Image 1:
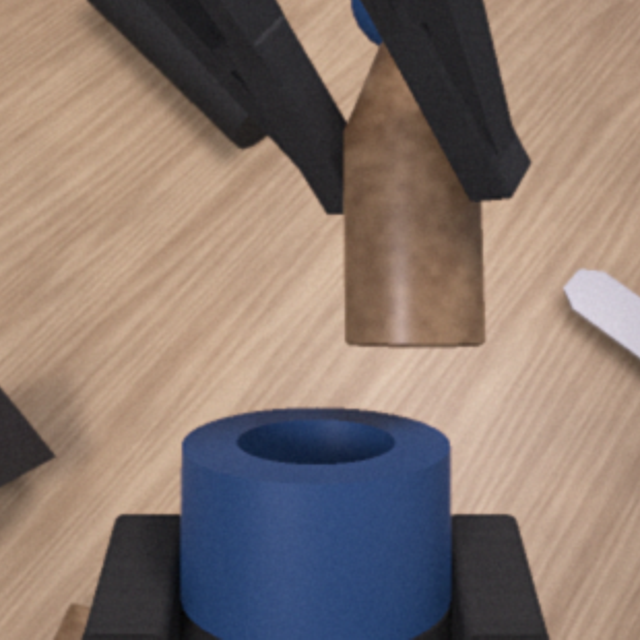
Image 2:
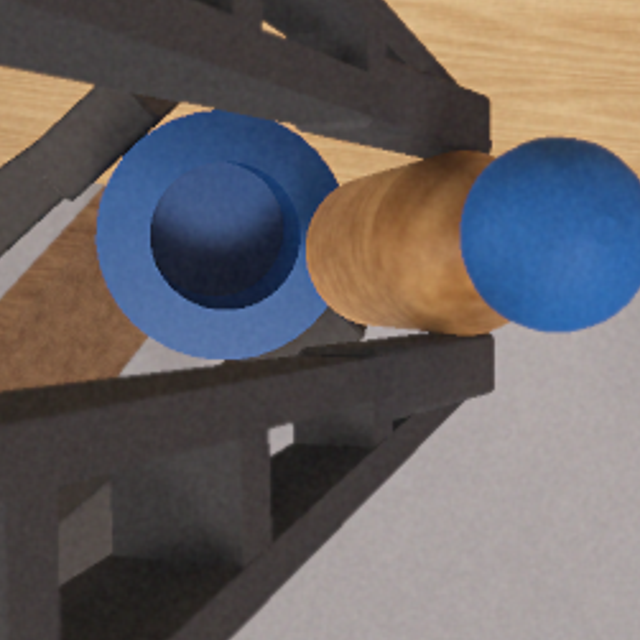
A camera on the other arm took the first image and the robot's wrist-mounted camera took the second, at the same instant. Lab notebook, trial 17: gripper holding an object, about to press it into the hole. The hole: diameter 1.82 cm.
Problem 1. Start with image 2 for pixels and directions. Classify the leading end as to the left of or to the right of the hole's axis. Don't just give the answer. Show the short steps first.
Leading end at (377,250), hole at (226,236)
Gap along the axis ≈ 8.8 mm
Pushed straight in, it lands at (362,245)
Its miss has a component of 135.8 px to the right
Scale that way ≈ 8.03 px/mm
Offset = 135.8 / 8.03 = 16.9 mm
=> Right
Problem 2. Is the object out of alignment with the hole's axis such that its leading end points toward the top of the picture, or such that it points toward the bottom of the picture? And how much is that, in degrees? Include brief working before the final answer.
Leading end at (377,250)
50 mm back along its center line: (579,233)
If it were straight, that would be at (515,298)
The difference has a component of 63.5 px toward the top of the picture
At about 12.78 px/mm, that's 63.5 / 12.78 = 5.0 mm
Its back end leans asin(5.0 / 50) = 6° that way, so its leading end points toward the bottom of the picture
=> Down, 6°
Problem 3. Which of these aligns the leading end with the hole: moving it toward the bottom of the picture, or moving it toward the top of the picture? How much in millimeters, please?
Up, 1.5 mm
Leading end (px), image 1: (414,345)
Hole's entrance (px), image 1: (316,440)
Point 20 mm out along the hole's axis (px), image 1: (316,265)
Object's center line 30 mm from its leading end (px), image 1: (410,113)
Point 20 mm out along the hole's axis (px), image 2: (243,248)
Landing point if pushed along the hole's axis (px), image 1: (414,414)
